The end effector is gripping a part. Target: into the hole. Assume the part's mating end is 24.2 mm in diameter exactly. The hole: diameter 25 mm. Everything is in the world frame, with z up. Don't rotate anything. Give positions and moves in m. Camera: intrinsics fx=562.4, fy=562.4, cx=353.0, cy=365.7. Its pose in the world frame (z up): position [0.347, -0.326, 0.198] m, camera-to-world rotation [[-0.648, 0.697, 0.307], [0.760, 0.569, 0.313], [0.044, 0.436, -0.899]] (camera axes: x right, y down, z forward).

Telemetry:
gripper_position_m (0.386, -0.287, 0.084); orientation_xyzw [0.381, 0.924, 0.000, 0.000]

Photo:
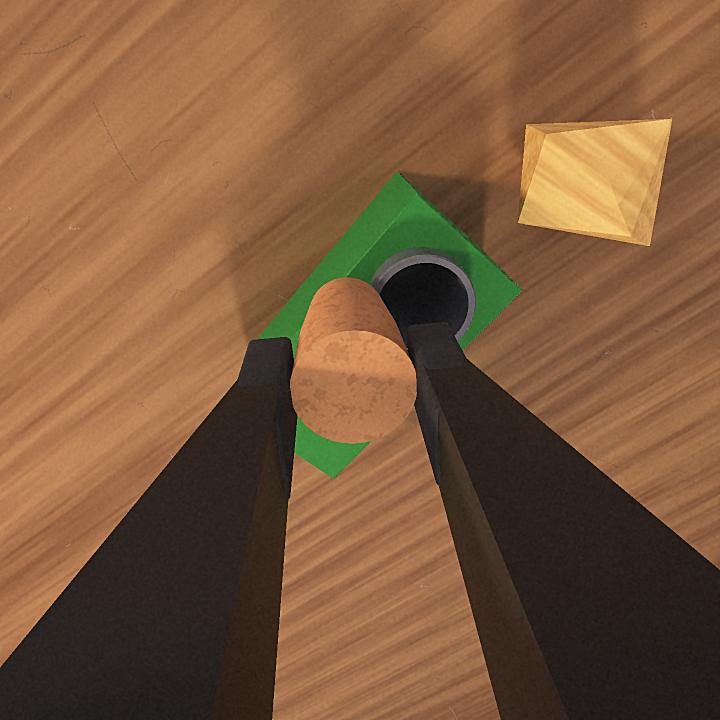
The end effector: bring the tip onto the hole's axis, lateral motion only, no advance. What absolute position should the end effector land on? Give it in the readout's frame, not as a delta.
(0.372, -0.272, 0.084)
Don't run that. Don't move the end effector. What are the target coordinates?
(0.386, -0.287, 0.084)
